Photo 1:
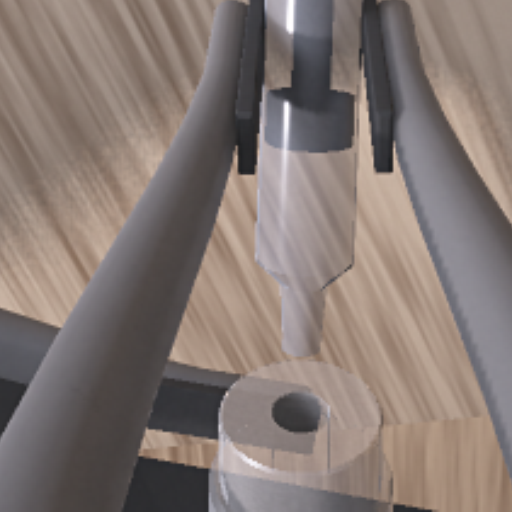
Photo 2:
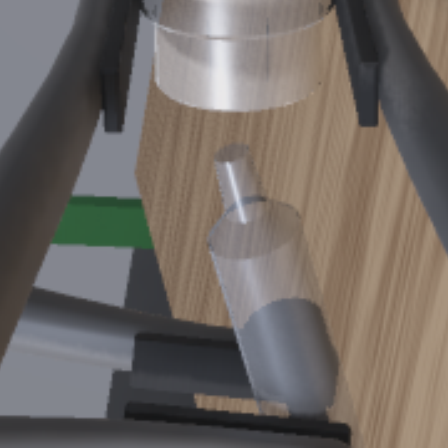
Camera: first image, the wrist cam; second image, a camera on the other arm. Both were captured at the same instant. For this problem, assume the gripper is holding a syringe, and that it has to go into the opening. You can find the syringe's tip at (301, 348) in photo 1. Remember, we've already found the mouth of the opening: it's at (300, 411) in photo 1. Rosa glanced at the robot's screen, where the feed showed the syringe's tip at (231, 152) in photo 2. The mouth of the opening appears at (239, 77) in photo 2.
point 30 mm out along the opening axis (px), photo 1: (301, 200)
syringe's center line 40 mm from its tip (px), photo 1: (313, 30)
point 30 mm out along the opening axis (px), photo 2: (245, 294)
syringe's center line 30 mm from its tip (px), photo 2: (290, 352)
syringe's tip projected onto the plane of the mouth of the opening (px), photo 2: (229, 77)
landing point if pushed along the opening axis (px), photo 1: (301, 419)
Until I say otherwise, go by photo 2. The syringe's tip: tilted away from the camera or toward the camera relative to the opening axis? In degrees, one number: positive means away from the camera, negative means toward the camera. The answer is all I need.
-2
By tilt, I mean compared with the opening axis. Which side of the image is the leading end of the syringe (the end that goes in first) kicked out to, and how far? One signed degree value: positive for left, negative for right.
14°
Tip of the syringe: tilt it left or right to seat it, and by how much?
Right by 14°
